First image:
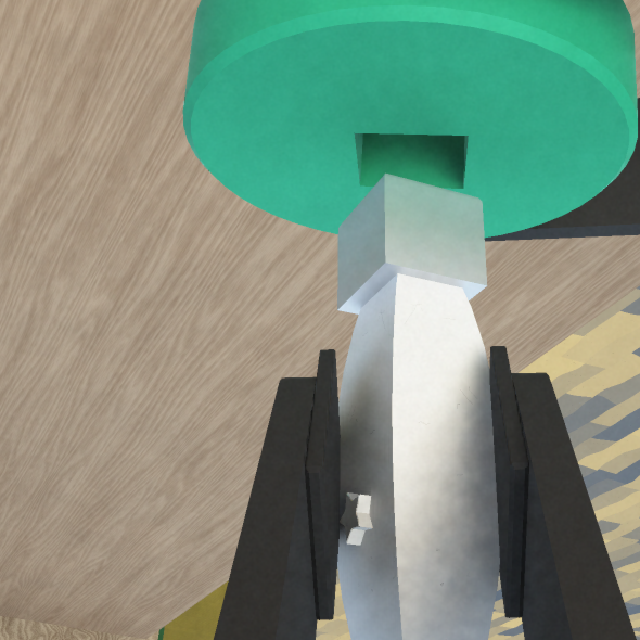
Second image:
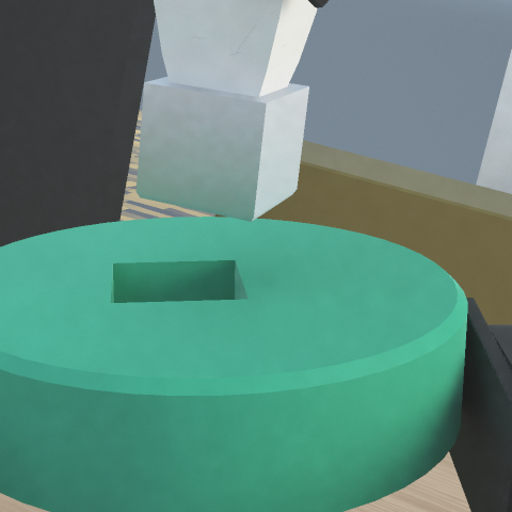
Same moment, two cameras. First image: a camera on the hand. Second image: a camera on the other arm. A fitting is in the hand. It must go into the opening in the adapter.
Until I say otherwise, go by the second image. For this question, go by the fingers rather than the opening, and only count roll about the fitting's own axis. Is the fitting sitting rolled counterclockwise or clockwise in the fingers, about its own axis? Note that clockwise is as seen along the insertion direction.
Clockwise
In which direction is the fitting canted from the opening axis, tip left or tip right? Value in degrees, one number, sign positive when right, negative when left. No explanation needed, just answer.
-6
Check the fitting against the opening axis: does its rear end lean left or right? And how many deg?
Right, 6°
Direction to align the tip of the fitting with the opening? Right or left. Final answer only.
Left
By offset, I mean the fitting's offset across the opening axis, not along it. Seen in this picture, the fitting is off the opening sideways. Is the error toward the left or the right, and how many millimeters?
Toward the right, 5.4 mm
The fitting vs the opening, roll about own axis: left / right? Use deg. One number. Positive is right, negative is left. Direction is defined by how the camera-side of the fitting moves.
-28
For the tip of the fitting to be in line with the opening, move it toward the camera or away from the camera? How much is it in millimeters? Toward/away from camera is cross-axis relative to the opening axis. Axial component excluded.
Toward, 0.3 mm
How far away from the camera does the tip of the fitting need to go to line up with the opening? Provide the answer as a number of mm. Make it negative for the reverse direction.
-0.3
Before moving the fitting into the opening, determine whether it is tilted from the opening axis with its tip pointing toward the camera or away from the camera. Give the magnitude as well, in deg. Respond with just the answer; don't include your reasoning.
Away, 3°
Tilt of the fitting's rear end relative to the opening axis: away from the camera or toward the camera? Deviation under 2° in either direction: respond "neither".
Toward
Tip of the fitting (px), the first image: (408, 210)
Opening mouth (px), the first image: (411, 162)
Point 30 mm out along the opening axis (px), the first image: (403, 347)
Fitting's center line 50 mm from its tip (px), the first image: (416, 555)
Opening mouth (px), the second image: (176, 280)
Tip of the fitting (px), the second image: (218, 196)
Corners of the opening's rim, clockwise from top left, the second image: (112, 263), (234, 260), (248, 299), (110, 303)
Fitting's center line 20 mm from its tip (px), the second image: (234, 36)
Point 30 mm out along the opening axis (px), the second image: (173, 43)
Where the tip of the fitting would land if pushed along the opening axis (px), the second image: (218, 279)
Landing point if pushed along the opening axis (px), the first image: (411, 144)
